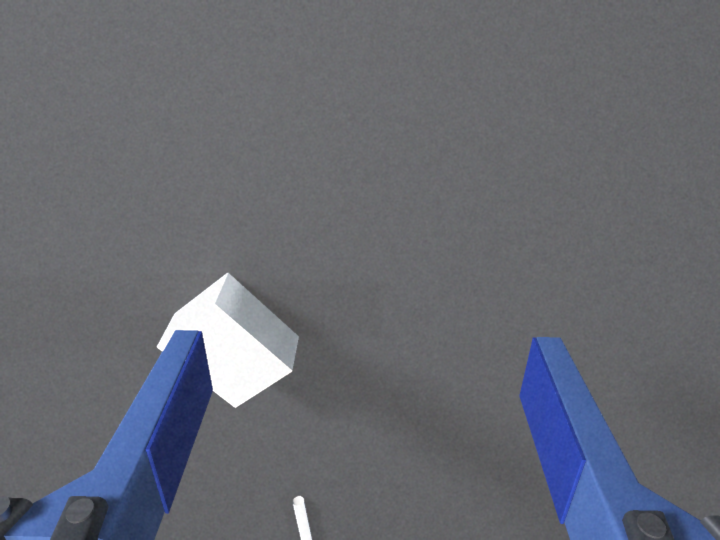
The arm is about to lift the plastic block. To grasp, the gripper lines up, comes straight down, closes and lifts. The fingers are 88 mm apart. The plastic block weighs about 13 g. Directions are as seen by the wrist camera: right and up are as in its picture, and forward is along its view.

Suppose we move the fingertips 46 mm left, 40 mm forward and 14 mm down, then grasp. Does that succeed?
No

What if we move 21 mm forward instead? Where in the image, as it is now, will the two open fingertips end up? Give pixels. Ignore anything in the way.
[226, 349] and [505, 355]

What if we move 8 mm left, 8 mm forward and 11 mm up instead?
[189, 319] and [490, 325]

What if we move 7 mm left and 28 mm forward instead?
[210, 346] and [477, 352]

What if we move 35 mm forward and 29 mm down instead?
[237, 427] and [493, 433]
